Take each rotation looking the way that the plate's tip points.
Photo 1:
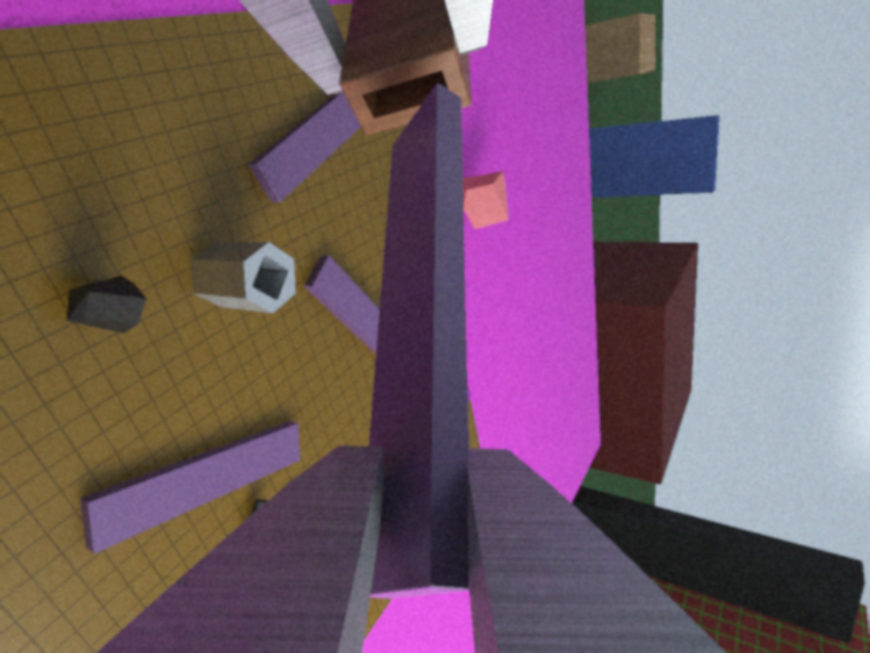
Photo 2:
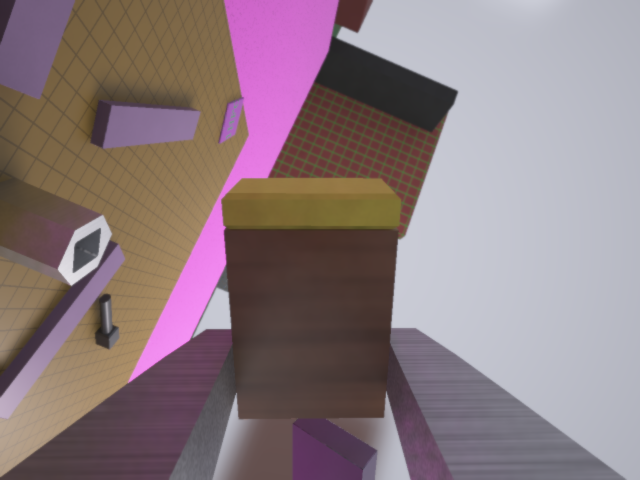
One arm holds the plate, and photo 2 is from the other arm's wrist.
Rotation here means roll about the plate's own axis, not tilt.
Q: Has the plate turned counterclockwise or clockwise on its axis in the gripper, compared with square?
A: clockwise
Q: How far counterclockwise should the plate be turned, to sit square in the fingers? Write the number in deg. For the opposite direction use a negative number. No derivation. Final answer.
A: +31.7
